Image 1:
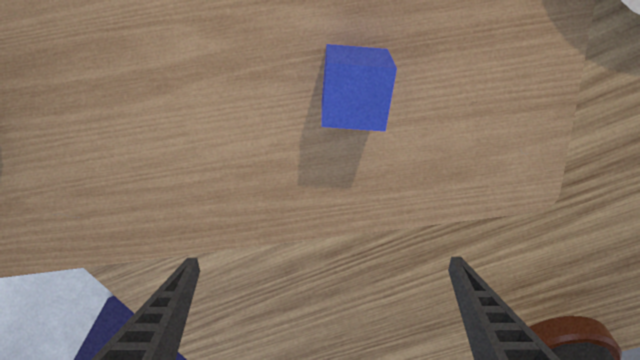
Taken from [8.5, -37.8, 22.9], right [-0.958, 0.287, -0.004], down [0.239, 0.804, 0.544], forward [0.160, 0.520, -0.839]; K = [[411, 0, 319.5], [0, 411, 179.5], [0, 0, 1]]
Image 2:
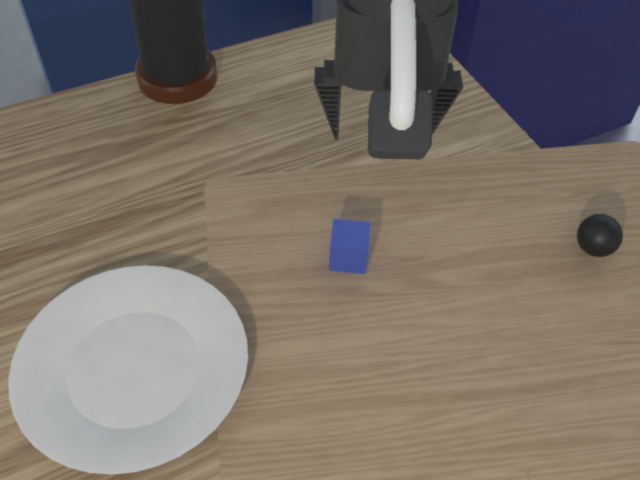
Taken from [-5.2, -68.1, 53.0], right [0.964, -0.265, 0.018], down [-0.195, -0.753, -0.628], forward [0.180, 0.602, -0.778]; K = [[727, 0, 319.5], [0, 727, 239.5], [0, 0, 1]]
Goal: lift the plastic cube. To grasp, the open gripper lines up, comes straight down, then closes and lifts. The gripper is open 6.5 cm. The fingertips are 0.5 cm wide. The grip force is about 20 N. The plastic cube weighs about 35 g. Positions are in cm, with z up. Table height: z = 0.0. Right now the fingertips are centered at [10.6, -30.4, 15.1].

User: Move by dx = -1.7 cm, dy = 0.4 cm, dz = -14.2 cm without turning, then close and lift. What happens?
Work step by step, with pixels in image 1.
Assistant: Open fingertips: [294, 77] and [413, 76]
Their height above the table: 0.9 cm
Way in: clear.
The fingers overlap it by 2.5 cm from their tips.
Width at the pads: 3.4 cm
Once gripped, the pads press on it about 5° from head-on.
Weight: about 35 g
Center of mass: [355, 86], 0.3 cm horizontally from the middle of where it's gripped
The pads can hold that.
Answer: It's held firmly, and lifts cleanly.

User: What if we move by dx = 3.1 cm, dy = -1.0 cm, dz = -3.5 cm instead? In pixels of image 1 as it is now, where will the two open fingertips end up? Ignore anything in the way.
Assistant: [124, 186] and [321, 185]
